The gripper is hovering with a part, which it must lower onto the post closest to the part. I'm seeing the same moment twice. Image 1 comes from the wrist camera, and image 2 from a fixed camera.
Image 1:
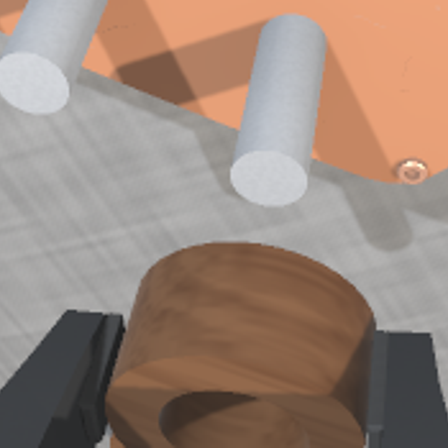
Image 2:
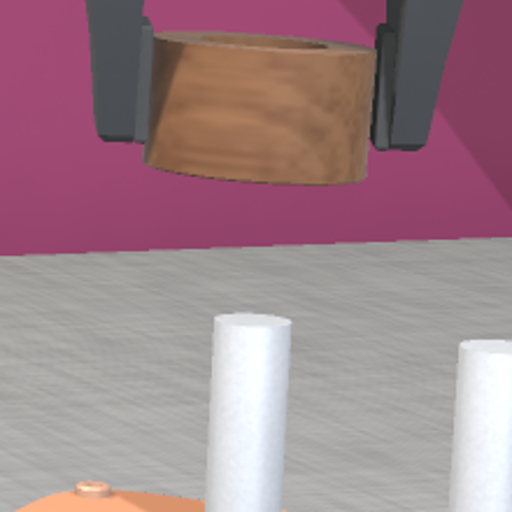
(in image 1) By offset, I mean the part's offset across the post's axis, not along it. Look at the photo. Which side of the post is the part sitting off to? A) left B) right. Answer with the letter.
B
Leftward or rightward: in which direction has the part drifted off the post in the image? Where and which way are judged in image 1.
Rightward
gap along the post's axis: 19.4 mm
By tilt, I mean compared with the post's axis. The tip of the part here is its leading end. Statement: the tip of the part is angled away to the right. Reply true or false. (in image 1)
true
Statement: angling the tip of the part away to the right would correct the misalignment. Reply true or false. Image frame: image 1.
false
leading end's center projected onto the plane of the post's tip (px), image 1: (273, 212)
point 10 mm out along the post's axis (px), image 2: (256, 246)
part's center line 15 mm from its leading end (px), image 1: (236, 417)
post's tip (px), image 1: (268, 179)
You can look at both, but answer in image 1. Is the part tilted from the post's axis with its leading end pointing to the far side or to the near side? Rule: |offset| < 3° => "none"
none
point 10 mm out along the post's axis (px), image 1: (259, 232)
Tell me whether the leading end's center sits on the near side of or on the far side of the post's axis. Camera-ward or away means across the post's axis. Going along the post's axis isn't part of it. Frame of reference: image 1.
far side
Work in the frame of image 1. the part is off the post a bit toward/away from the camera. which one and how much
away, 6.2 mm
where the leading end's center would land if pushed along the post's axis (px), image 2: (245, 311)
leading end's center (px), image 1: (255, 320)
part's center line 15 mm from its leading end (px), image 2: (262, 59)
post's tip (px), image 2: (252, 320)
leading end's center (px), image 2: (253, 170)
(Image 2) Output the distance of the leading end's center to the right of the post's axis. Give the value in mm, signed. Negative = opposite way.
-1.0
